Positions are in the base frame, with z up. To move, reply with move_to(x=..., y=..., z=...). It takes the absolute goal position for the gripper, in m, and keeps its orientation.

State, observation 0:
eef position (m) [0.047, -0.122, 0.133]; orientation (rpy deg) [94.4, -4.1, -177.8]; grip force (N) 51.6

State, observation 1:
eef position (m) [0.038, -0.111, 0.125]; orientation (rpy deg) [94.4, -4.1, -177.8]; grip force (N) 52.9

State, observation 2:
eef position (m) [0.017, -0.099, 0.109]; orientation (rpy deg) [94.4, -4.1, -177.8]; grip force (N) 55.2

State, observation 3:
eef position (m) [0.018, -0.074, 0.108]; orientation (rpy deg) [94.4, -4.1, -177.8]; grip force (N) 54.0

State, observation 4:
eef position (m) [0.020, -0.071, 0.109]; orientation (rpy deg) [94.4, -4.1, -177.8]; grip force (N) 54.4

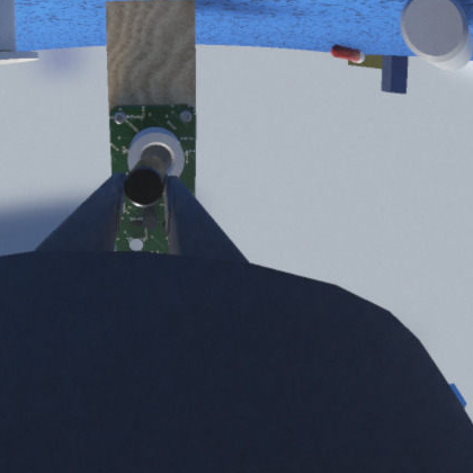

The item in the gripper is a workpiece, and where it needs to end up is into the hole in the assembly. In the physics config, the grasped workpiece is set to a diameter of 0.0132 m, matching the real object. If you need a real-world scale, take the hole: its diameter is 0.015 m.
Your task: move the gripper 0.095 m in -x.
move_to(x=-0.075, y=-0.071, z=0.109)
